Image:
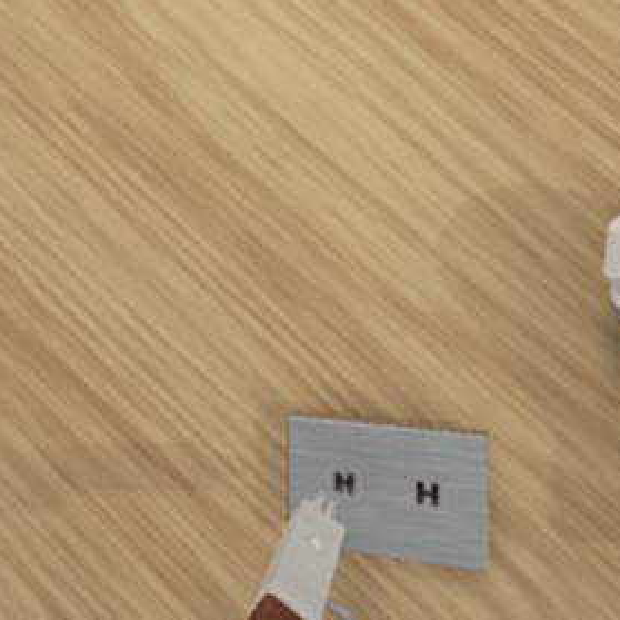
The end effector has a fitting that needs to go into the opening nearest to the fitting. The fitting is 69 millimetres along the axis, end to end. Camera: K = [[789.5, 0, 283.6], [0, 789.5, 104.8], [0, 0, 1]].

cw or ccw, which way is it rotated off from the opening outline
cw
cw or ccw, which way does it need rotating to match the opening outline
ccw
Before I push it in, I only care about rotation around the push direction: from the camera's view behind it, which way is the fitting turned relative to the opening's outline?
Clockwise
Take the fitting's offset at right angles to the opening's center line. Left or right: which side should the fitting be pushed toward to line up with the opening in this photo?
right
